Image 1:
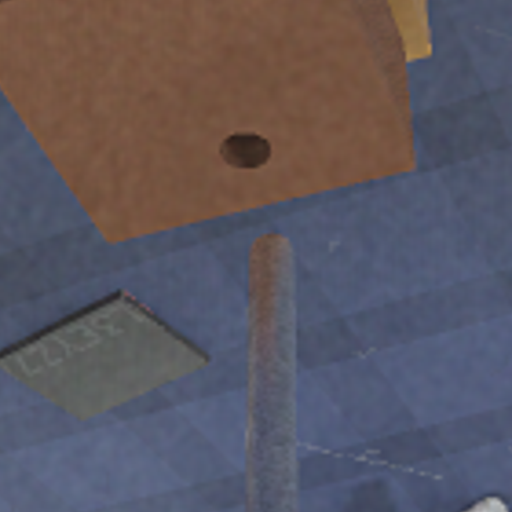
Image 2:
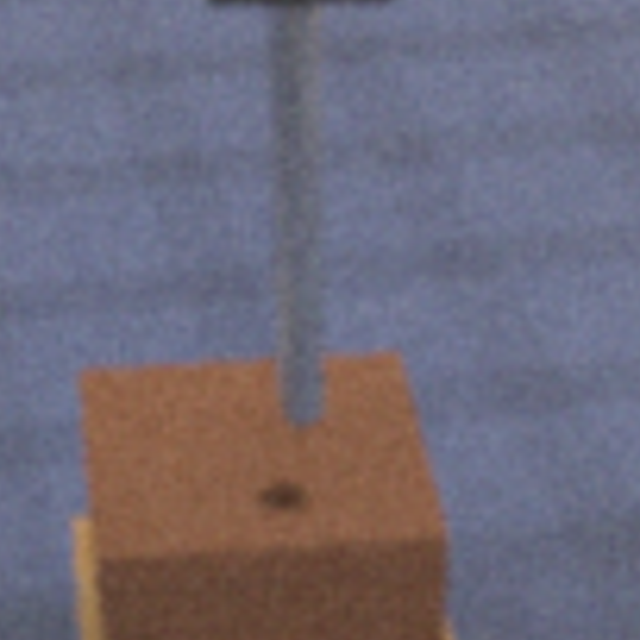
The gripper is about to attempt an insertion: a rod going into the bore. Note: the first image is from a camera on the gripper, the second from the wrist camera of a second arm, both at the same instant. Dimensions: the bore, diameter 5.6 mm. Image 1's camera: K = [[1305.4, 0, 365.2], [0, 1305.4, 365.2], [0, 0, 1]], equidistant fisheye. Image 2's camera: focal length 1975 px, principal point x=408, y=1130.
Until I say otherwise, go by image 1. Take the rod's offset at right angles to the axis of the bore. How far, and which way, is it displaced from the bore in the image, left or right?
2.9 mm right
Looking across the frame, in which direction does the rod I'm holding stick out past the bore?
To the right.
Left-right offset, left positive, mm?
-2.9 mm
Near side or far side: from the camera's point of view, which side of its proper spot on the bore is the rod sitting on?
Far side
